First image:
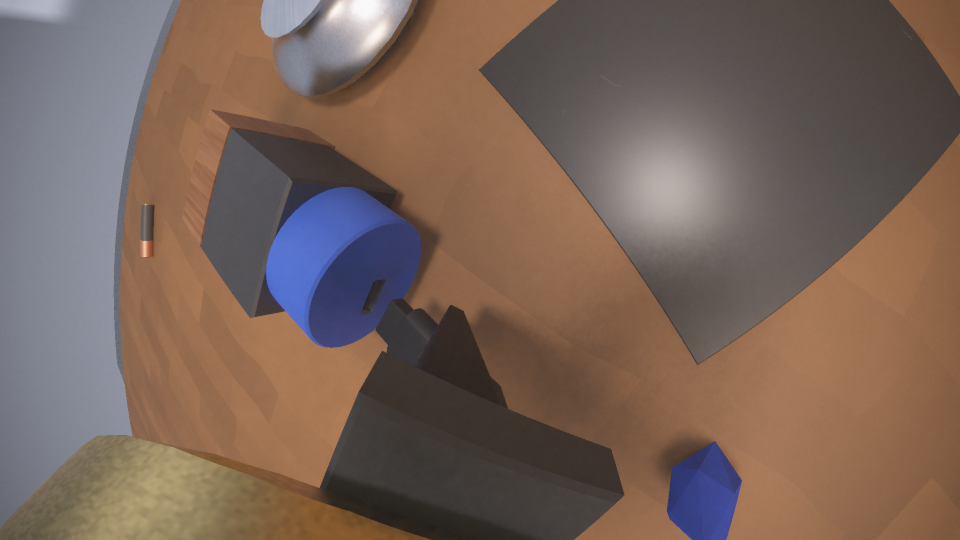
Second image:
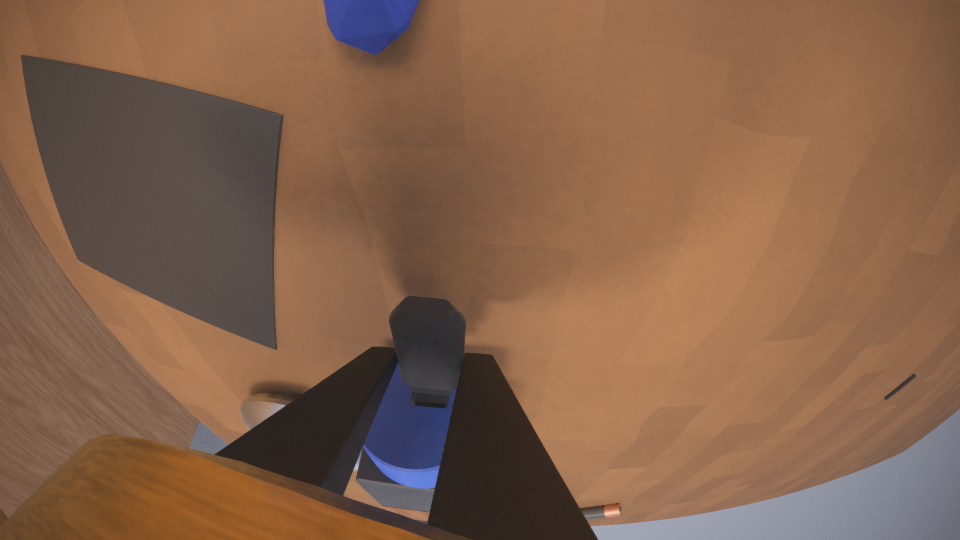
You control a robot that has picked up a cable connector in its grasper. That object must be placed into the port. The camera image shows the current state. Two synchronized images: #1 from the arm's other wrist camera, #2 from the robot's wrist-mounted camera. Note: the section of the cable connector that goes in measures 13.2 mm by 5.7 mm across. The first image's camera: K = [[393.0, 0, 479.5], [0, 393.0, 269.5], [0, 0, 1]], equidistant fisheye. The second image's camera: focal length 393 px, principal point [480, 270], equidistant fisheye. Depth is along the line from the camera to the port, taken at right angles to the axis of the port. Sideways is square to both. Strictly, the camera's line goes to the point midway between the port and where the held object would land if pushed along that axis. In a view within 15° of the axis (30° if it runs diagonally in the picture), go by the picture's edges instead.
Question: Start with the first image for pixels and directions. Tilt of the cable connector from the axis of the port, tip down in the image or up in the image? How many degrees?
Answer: Up, 6°
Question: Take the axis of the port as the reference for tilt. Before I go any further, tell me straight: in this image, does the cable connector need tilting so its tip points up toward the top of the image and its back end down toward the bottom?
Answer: No
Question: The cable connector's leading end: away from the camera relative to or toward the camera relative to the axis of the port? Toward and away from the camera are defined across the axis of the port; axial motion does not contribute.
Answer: Away
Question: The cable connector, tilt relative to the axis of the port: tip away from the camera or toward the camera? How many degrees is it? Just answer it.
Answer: Away, 2°
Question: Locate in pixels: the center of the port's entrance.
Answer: [372, 297]
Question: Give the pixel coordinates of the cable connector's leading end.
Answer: [388, 314]
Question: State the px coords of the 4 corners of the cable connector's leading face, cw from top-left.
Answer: [391, 299], [403, 297], [386, 328], [374, 331]
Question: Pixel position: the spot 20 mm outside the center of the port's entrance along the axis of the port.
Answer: [417, 335]
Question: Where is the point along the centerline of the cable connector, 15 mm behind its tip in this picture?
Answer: [419, 347]
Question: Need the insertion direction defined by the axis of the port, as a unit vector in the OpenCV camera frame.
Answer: [-0.77, -0.54, 0.34]
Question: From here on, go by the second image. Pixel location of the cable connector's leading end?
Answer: [432, 386]
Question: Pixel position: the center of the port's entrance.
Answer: [429, 399]
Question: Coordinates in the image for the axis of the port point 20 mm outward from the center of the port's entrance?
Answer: [422, 369]
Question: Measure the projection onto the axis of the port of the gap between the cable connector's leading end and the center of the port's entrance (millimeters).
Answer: 7 mm
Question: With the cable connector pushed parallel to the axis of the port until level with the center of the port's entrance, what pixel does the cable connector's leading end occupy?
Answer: [434, 396]
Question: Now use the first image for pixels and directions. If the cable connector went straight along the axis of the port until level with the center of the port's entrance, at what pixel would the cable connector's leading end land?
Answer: [373, 301]
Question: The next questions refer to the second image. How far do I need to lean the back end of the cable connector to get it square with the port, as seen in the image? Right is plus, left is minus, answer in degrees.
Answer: -3°
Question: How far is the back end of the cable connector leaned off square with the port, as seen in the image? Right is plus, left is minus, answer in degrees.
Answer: 3°
